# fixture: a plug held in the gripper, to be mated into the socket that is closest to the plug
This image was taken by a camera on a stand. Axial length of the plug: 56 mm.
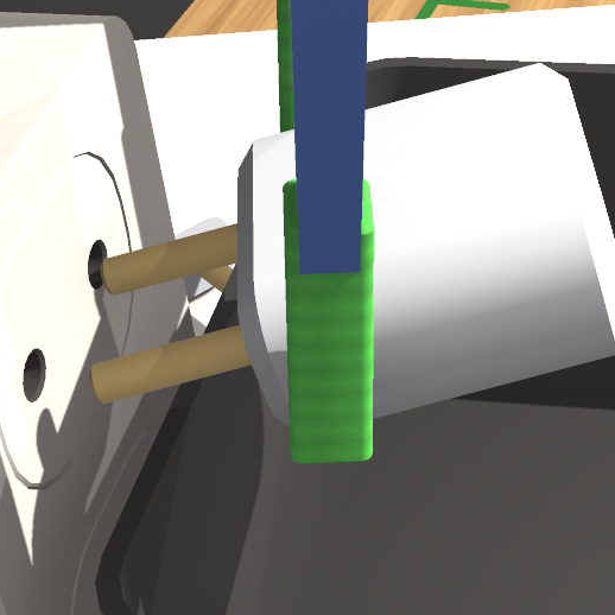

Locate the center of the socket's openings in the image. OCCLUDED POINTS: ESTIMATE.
(67, 317)

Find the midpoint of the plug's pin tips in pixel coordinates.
(100, 329)

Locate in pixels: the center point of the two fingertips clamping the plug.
(321, 292)

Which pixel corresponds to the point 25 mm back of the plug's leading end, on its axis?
(321, 270)

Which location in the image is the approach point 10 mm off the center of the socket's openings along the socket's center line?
(154, 323)

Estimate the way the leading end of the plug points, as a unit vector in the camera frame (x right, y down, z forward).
[-0.97, 0.26, 0.04]

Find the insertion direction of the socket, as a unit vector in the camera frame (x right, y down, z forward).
[-0.98, -0.05, 0.18]

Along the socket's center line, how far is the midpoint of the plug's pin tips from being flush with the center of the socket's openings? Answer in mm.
3.5 mm

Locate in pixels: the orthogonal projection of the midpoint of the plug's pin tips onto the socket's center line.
(97, 319)

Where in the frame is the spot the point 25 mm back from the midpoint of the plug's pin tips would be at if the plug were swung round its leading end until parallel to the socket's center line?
(322, 345)

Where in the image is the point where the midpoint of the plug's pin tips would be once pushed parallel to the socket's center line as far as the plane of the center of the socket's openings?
(70, 327)

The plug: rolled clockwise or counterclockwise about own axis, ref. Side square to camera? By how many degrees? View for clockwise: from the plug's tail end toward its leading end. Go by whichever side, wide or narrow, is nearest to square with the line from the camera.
35 degrees counterclockwise

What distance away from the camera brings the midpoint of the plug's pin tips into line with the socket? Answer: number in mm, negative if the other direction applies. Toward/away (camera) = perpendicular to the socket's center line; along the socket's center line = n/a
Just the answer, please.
-1.1

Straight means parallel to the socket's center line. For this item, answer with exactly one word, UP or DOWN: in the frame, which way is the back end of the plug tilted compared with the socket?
UP

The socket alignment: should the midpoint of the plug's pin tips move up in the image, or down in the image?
Up

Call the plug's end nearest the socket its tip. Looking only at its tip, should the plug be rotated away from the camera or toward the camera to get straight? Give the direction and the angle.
Away from the camera, 6°

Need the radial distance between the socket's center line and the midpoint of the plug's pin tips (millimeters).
1.5
